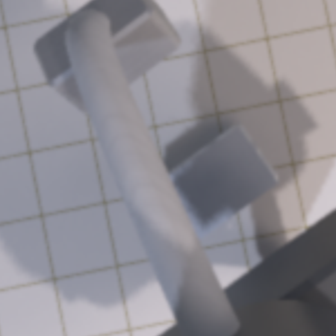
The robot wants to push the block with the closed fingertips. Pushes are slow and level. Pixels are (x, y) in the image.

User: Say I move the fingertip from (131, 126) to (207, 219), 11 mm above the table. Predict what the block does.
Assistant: It slides, and turns counterclockwise by about 35° (seen from above).
